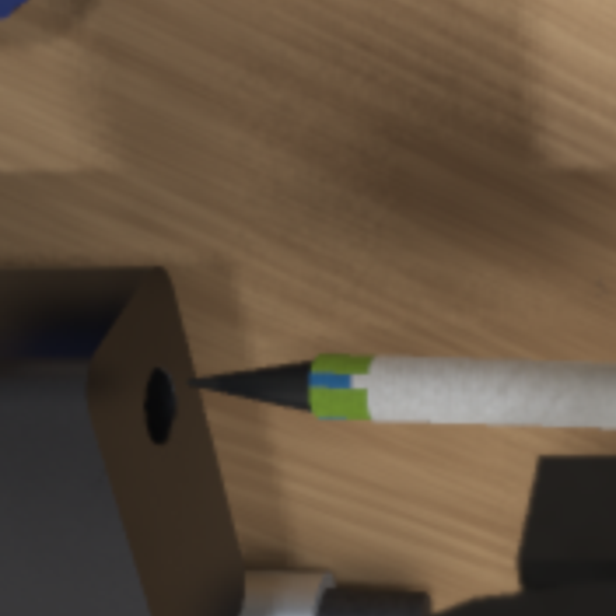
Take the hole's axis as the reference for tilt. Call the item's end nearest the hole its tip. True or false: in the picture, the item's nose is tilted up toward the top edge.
True

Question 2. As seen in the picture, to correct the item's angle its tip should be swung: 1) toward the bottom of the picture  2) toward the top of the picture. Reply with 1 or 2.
1

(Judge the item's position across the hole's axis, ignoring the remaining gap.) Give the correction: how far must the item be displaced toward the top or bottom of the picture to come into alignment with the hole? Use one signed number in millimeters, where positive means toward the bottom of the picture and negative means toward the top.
+2.6 mm

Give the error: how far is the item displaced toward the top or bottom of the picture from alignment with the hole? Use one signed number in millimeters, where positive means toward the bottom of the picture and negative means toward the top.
-2.6 mm

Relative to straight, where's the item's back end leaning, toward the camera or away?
It's leaning toward the camera.
